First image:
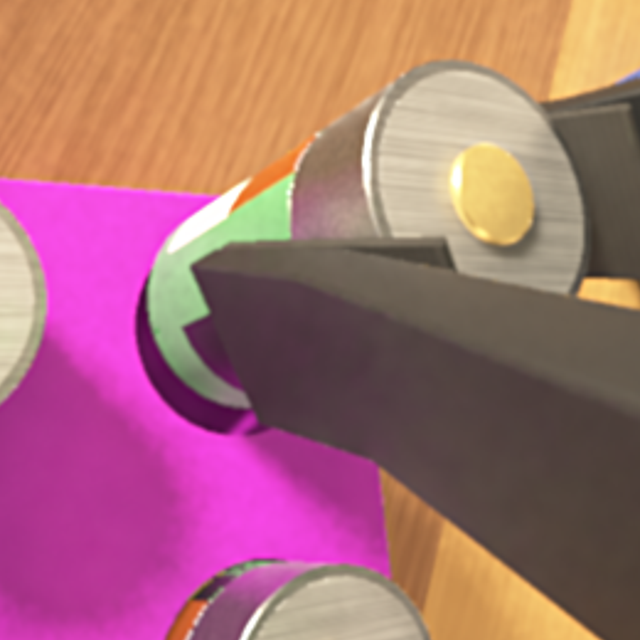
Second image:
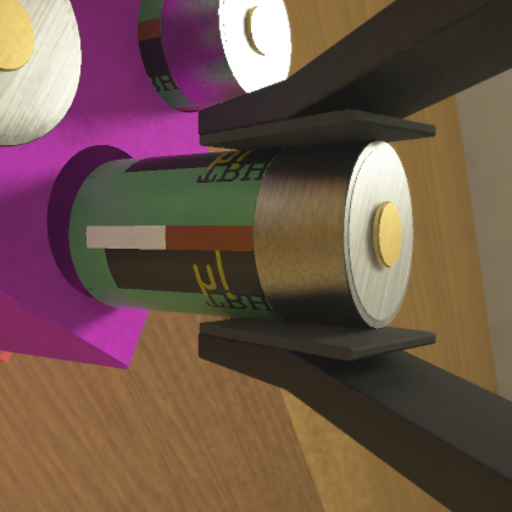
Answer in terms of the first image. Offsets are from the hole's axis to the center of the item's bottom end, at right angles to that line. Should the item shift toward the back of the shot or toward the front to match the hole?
Toward the front
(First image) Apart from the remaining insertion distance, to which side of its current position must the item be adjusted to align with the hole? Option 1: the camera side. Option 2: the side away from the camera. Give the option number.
1
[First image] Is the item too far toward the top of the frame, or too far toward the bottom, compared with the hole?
Too far toward the top
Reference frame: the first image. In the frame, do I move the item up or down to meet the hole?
down
